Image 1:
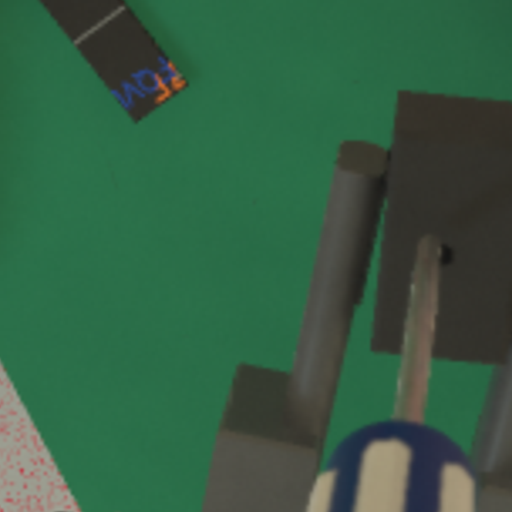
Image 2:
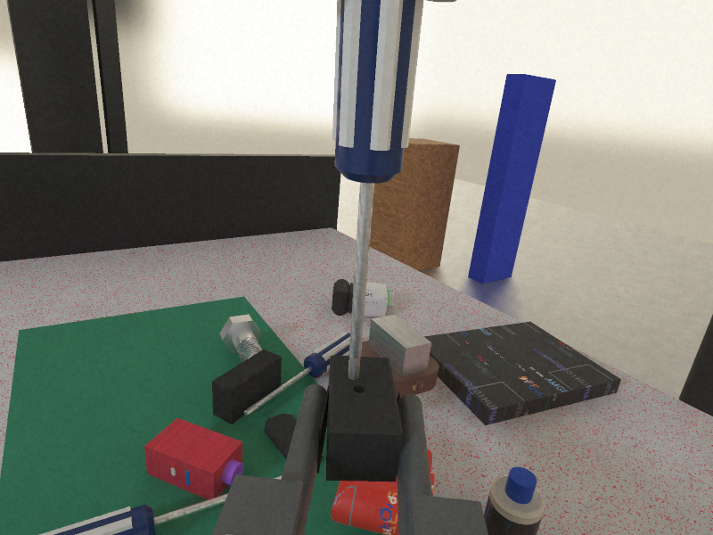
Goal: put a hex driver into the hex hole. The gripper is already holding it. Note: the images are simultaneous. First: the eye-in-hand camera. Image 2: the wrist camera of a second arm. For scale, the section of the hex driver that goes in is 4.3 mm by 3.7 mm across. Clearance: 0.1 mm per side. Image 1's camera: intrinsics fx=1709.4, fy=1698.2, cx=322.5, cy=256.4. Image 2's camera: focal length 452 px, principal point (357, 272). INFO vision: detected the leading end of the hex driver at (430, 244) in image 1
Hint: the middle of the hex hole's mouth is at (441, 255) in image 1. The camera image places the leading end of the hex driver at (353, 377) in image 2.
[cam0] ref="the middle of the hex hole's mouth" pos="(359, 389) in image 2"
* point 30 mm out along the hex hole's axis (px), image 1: (438, 329)
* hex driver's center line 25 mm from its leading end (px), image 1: (422, 308)
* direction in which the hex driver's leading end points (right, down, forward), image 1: [0.11, -0.41, 0.90]
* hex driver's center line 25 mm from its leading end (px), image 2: (357, 319)
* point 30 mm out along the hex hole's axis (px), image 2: (366, 318)
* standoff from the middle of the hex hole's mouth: 3.0 mm
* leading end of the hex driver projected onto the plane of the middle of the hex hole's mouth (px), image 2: (352, 383)
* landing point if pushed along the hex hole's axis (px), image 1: (430, 237)
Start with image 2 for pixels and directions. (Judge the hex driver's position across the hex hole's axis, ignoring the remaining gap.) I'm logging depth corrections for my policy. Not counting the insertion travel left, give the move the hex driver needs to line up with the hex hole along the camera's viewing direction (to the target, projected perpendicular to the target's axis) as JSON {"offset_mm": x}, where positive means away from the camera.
{"offset_mm": -2.8}
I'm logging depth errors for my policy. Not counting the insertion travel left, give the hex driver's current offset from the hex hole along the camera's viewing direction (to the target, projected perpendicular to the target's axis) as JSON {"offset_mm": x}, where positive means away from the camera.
{"offset_mm": 2.8}
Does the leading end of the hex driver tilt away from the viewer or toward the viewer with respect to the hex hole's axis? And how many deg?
2° away
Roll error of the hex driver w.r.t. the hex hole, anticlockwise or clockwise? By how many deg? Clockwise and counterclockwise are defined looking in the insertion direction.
Unclear from this view: somewhere between 11° clockwise and 20° anticlockwise. A closer look or another angle would help.
